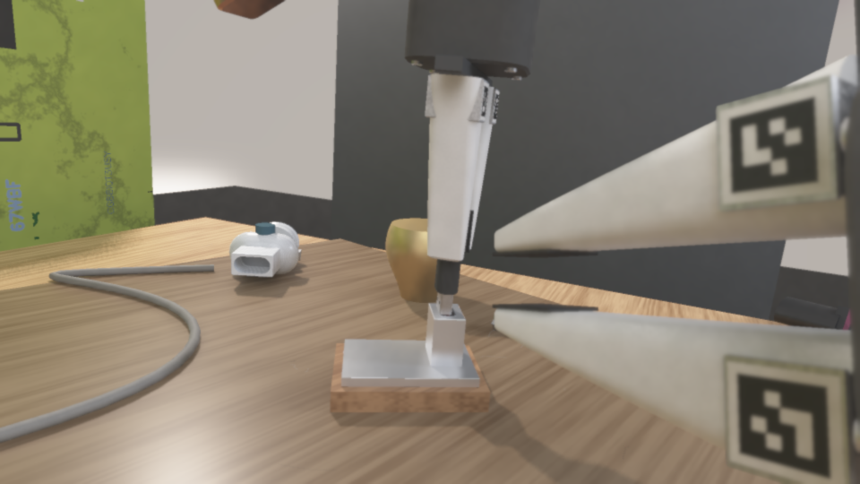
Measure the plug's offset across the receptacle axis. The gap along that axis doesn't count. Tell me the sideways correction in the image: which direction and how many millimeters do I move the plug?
Right, 1.5 mm
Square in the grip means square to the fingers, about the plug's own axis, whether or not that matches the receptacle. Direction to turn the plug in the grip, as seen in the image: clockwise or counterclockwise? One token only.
clockwise
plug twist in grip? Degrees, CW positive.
-20°
